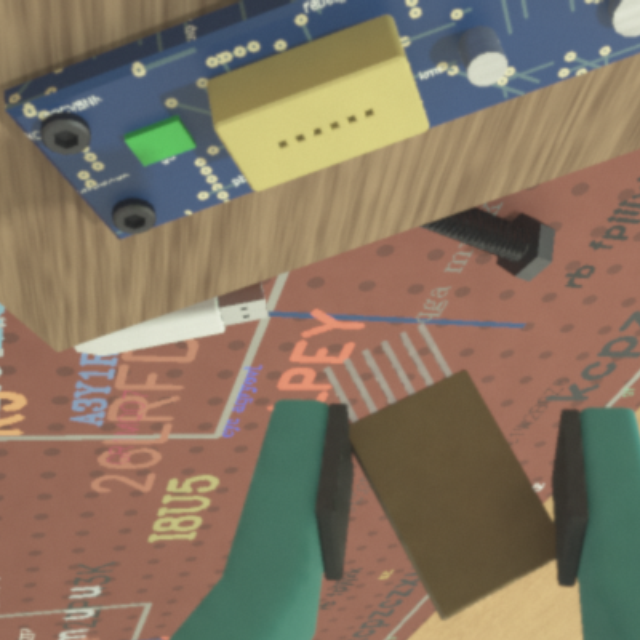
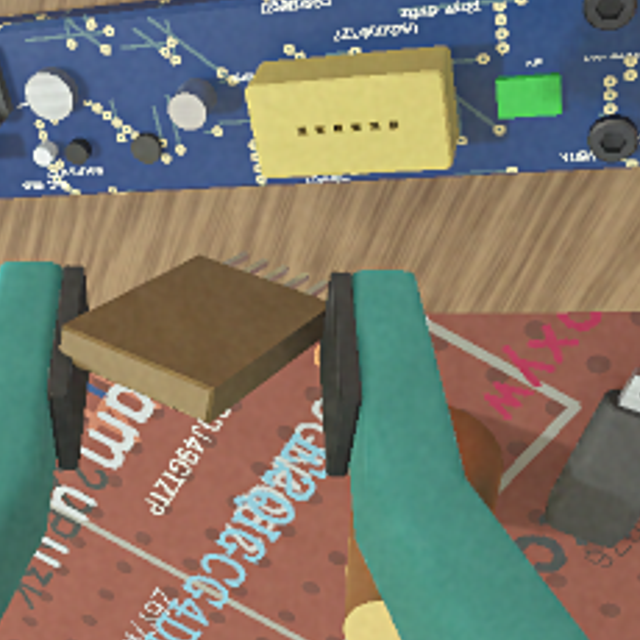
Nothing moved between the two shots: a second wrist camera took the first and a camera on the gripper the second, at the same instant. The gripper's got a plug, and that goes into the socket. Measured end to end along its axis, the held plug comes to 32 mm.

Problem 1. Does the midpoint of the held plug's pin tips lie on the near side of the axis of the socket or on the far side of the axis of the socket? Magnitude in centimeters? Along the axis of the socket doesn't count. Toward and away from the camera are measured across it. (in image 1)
0.01 cm to the far side
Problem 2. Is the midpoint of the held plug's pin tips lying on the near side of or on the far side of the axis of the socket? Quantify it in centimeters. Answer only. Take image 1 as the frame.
0.01 cm to the far side
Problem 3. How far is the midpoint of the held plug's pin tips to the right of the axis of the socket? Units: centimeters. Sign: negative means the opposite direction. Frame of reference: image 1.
-0.08
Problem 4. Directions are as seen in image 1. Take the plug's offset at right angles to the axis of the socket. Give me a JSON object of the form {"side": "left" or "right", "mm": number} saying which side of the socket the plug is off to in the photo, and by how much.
{"side": "left", "mm": 0.8}
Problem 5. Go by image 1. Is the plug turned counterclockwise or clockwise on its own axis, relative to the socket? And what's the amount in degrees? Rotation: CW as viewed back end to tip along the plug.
15.1° clockwise
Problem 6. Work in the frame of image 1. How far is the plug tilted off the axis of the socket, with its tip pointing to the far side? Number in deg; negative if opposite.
-14.8
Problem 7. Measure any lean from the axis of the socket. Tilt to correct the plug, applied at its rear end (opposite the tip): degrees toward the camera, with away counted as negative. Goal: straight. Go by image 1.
14.8°
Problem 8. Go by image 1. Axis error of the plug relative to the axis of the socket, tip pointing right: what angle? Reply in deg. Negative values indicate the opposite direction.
-14.1
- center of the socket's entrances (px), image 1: (325, 129)
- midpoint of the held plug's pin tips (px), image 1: (374, 346)
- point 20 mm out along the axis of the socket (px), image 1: (354, 240)
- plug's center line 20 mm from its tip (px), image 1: (453, 491)
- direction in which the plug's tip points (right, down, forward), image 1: [-0.48, -0.85, 0.21]
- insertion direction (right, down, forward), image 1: [-0.24, -0.85, 0.47]
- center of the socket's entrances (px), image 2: (347, 128)
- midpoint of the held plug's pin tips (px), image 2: (295, 272)
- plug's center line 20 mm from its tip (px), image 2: (204, 329)
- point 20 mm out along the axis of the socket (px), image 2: (317, 200)
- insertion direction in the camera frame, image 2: [0.29, -0.55, 0.79]
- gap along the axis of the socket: 3.64 cm
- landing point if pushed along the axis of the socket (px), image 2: (353, 127)
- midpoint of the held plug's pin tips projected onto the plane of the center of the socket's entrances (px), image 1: (320, 131)
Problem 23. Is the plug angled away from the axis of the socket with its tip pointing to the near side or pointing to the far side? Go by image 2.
far side
